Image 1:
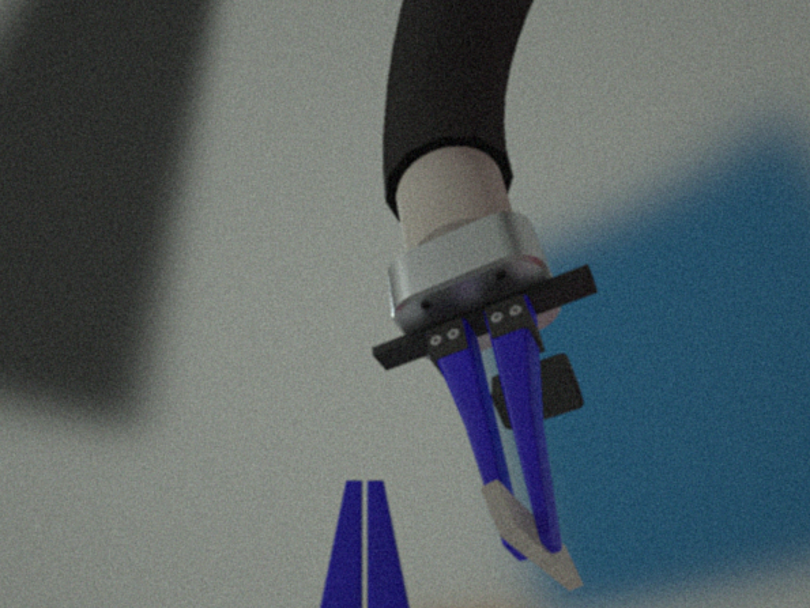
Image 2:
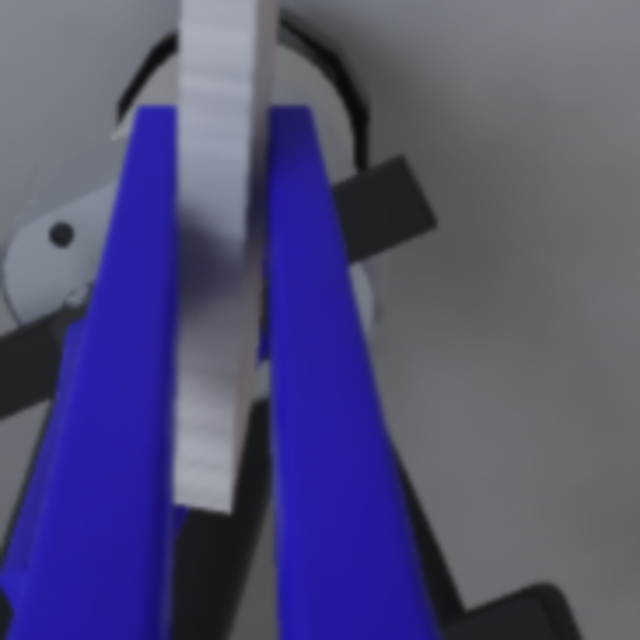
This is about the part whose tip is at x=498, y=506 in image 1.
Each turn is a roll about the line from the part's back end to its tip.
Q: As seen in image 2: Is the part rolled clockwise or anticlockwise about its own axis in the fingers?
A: clockwise
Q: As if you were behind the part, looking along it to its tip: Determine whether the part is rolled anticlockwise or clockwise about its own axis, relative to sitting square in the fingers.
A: clockwise
